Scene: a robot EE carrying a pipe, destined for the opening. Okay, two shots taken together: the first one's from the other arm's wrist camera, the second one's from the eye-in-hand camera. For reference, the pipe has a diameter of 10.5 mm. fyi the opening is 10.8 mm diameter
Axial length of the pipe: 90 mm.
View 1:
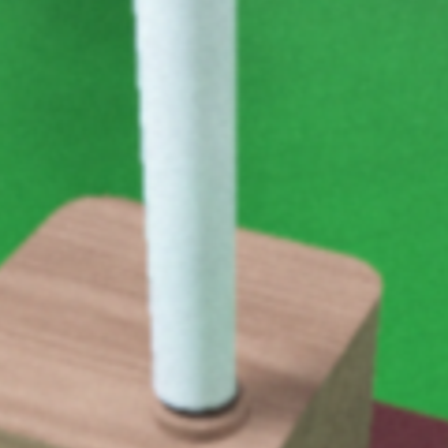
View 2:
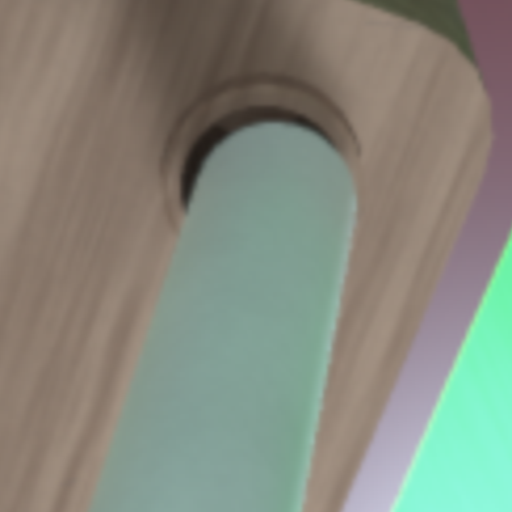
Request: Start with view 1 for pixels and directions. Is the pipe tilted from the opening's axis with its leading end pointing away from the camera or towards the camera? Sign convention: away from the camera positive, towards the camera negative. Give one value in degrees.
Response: -7
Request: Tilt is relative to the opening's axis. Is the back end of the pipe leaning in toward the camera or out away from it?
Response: away
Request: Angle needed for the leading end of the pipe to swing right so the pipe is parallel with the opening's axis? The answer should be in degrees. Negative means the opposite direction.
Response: 1
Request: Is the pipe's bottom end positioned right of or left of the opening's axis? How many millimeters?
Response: 1 mm left
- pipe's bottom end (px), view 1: [195, 386]
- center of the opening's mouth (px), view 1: [200, 394]
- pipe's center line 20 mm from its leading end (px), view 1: [192, 240]
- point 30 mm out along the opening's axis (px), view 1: [190, 183]
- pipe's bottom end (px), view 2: [275, 203]
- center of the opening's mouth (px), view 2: [262, 187]
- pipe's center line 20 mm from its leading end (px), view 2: [246, 314]
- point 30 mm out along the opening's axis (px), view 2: [278, 363]
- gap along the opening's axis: 2 mm
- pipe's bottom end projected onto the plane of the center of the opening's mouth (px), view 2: [274, 193]
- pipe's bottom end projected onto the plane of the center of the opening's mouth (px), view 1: [196, 398]
